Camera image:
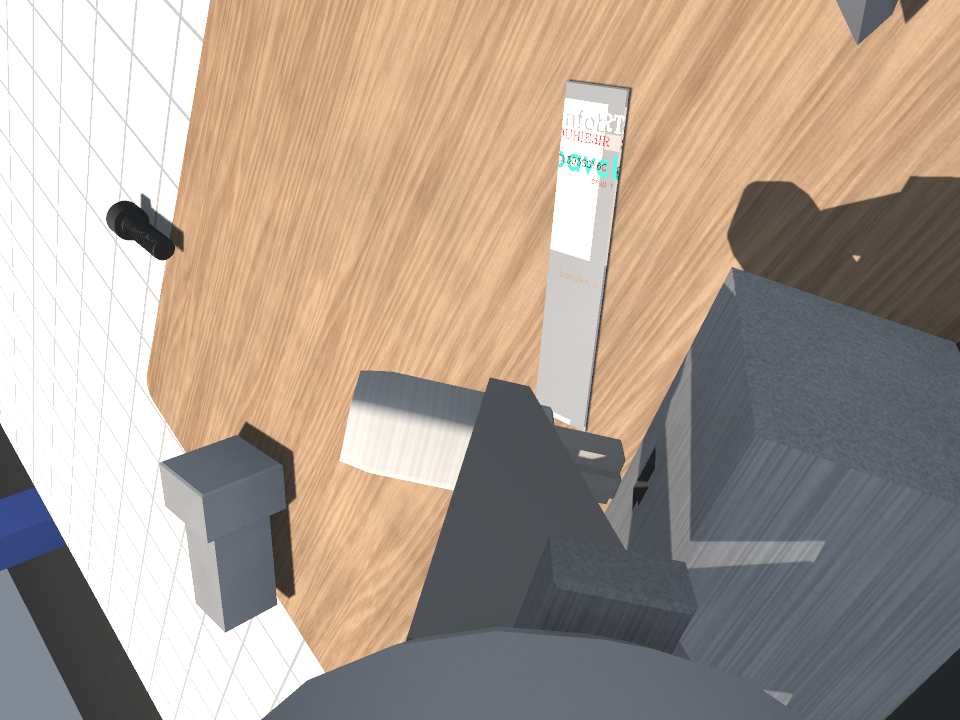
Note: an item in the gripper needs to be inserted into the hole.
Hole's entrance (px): (643, 478)
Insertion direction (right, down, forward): [0.95, 0.32, -0.02]
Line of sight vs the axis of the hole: 77°

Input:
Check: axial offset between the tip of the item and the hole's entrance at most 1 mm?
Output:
No
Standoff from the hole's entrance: 6.1 mm
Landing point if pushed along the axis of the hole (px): (643, 482)

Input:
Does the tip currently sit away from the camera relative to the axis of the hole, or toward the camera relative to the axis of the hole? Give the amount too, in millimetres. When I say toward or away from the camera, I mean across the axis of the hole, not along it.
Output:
Toward, 0.3 mm

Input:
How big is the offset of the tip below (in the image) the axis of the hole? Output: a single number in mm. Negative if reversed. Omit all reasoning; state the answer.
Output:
0.8

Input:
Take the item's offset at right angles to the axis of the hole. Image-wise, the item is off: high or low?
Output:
Low

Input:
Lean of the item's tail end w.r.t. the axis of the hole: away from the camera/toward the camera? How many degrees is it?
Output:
Toward, 7°

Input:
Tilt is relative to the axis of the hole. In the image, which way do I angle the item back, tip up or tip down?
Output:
Tip down

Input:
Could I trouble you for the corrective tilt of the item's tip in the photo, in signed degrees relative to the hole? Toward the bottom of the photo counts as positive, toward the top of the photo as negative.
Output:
+7°

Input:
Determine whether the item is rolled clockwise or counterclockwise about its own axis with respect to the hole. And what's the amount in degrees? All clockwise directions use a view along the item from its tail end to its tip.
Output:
Counterclockwise, 5°
